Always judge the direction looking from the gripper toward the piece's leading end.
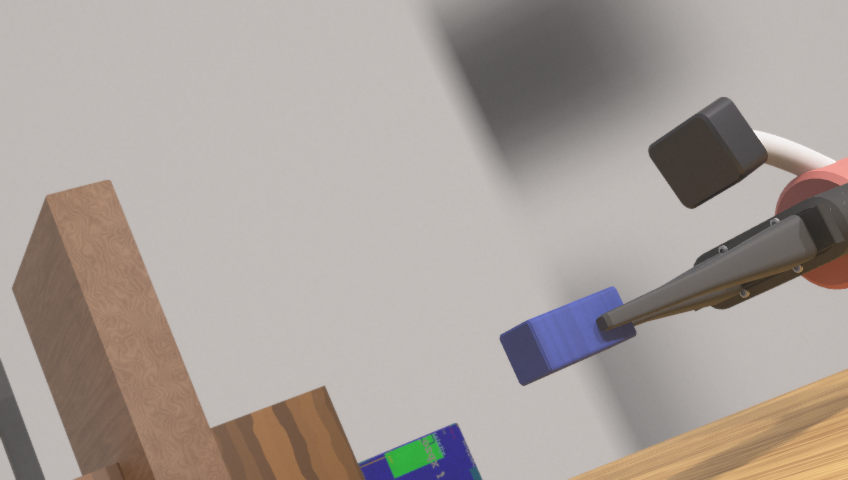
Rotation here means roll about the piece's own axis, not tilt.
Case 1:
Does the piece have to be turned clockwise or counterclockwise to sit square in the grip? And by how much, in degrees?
0 deg
